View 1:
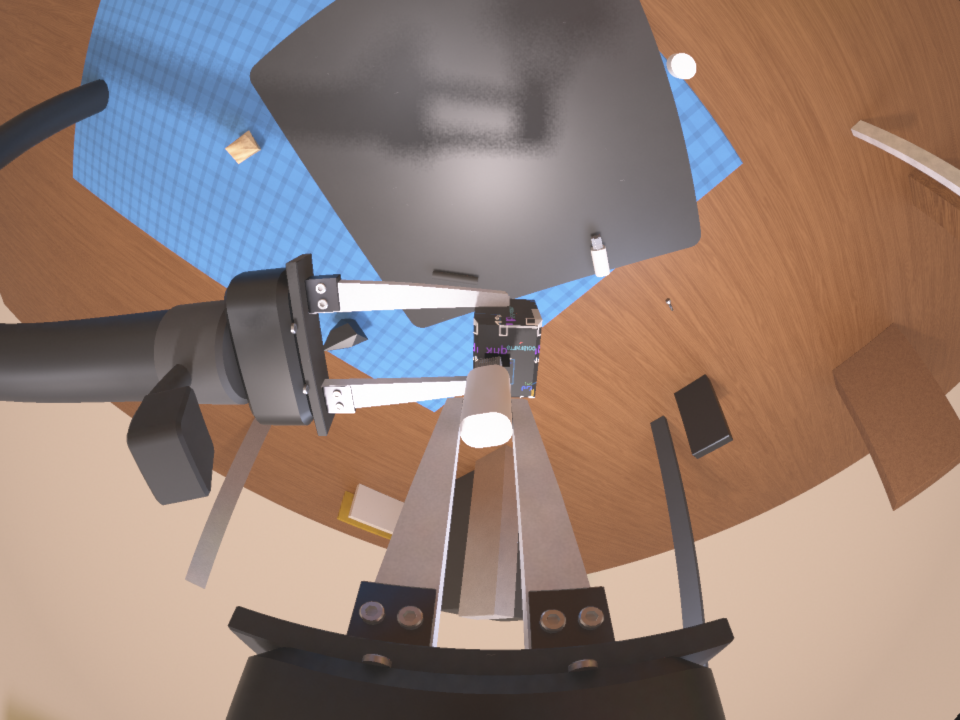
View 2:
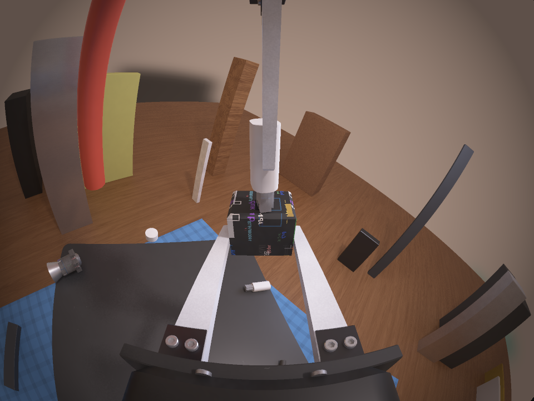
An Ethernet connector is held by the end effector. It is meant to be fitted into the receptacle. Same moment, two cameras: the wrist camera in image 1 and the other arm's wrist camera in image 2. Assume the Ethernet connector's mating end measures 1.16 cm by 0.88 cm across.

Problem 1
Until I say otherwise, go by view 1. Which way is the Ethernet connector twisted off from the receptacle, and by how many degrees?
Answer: Counterclockwise, 13.1°

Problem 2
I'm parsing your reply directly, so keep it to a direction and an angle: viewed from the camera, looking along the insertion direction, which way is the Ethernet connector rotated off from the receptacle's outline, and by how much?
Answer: counterclockwise 13.1°

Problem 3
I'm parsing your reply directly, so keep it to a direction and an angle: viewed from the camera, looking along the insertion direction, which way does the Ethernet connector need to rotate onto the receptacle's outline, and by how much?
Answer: clockwise 13.1°

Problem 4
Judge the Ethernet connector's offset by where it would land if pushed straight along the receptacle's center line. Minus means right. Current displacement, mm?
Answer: 3.8 mm

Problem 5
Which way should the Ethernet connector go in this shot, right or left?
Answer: It should go right.

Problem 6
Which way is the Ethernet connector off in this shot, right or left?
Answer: It's off to the left.

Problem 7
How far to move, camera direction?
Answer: 1.9 mm toward the camera.

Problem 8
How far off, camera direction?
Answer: 1.9 mm too far from the camera.
